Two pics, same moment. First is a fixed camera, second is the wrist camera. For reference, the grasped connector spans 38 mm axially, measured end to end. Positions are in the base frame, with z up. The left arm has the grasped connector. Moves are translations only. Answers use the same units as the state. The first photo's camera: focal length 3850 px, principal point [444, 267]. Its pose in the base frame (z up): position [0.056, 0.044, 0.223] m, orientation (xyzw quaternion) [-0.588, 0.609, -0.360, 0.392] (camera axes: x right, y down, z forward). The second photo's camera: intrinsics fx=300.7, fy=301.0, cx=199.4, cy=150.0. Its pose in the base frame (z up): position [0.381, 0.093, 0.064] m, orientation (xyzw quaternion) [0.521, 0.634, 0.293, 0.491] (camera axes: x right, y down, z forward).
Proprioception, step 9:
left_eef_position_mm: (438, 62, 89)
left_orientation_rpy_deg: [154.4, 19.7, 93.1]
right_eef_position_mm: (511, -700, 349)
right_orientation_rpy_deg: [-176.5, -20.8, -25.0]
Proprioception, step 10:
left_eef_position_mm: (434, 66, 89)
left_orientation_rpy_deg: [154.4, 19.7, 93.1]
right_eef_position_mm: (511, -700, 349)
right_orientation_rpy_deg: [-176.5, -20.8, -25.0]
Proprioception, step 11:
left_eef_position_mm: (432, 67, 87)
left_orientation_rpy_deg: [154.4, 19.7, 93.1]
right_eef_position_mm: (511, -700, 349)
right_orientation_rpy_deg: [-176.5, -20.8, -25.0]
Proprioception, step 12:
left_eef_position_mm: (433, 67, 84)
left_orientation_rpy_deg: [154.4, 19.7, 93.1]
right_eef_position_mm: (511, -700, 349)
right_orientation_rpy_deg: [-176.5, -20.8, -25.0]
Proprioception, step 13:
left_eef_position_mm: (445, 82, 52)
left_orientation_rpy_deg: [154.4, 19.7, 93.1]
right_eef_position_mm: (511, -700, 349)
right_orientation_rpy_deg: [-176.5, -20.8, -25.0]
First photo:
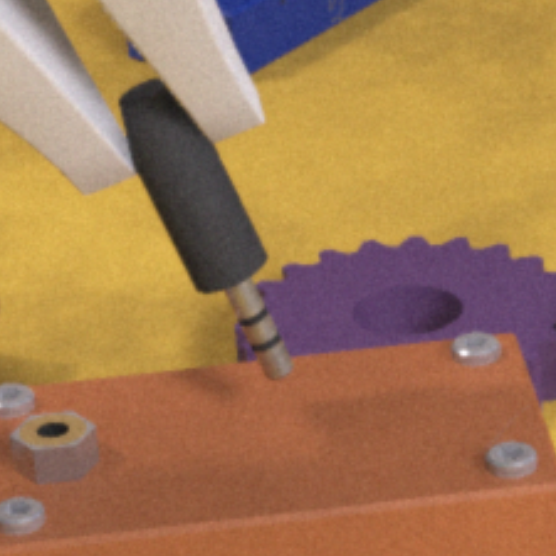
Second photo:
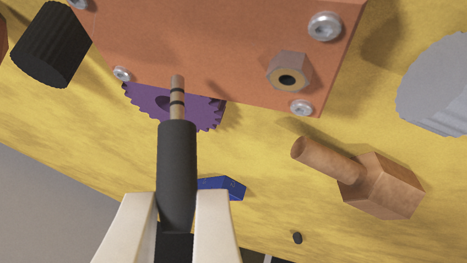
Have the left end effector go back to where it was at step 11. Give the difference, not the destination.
(-13, -15, 35)

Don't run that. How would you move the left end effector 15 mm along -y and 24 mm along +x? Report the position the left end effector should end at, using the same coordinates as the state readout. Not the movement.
(469, 67, 52)

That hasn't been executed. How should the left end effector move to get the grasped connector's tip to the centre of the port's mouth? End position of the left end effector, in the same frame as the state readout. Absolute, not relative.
(438, 108, 50)

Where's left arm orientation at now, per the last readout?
[154.4, 19.7, 93.1]
